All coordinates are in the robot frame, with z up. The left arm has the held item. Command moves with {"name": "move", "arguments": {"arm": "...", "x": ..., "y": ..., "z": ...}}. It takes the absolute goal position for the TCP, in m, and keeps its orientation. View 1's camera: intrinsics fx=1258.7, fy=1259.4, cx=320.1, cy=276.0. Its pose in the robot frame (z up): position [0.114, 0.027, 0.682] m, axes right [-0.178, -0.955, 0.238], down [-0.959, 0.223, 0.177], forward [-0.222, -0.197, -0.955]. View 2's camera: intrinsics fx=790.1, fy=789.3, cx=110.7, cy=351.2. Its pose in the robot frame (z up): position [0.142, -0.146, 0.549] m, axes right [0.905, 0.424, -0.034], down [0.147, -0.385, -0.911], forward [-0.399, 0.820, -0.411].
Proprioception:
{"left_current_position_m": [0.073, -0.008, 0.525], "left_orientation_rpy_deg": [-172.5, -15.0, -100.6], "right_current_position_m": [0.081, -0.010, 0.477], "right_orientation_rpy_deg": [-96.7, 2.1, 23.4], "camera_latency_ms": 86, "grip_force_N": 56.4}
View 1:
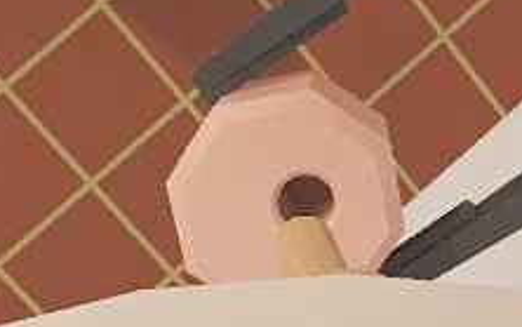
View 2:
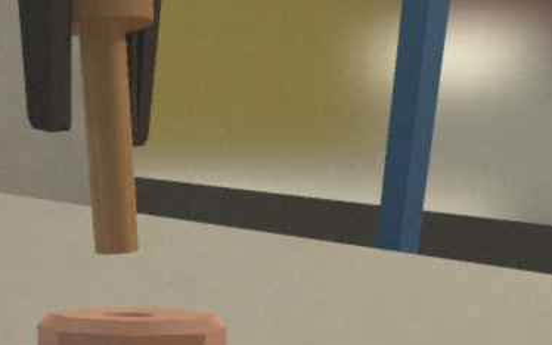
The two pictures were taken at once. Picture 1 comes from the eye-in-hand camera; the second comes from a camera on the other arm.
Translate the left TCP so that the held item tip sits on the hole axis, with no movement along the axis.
{"name": "move", "arguments": {"arm": "left", "x": 0.076, "y": -0.008, "z": 0.525}}
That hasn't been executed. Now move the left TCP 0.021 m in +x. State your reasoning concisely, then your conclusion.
Now at [0.073, -0.008, 0.525]
Move by [0.021, 0.000, 0.000]
x: 0.073 + 0.021 = 0.094
y: -0.008 + 0.000 = -0.008
z: 0.525 + 0.000 = 0.525
Answer: {"name": "move", "arguments": {"arm": "left", "x": 0.094, "y": -0.008, "z": 0.525}}
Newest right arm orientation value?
[-96.7, 2.1, 23.4]
